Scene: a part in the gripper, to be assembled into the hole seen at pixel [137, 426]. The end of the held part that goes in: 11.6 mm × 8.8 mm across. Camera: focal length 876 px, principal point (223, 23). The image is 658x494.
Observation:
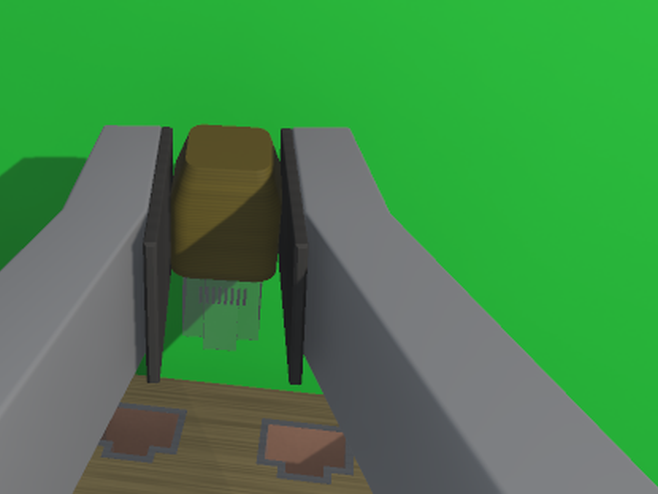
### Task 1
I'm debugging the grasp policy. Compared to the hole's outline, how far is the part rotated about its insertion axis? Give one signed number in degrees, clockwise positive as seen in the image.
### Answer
-5°
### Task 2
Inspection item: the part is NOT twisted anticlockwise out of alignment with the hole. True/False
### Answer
False
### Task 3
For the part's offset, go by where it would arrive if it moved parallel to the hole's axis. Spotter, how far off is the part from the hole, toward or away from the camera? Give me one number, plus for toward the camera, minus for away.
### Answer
-0.8 mm
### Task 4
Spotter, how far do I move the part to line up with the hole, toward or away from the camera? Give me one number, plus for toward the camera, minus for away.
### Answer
+0.8 mm
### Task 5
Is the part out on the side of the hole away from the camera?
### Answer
Yes
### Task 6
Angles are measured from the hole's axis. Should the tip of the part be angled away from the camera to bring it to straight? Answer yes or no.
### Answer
no
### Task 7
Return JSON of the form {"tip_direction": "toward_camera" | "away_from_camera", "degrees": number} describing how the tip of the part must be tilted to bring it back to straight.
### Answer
{"tip_direction": "toward_camera", "degrees": 11}
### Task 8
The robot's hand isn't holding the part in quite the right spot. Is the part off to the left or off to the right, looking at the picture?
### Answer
It's off to the right.
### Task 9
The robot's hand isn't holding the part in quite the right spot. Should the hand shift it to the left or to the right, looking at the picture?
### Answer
It should shift it to the left.
